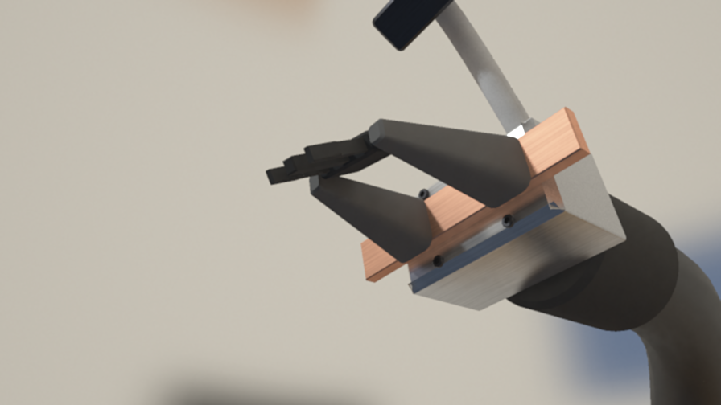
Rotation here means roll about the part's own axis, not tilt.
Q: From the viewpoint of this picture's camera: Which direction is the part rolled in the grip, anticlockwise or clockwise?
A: clockwise
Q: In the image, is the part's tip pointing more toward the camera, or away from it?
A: toward
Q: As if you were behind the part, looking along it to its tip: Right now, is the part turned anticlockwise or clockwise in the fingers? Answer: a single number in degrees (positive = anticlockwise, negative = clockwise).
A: 9
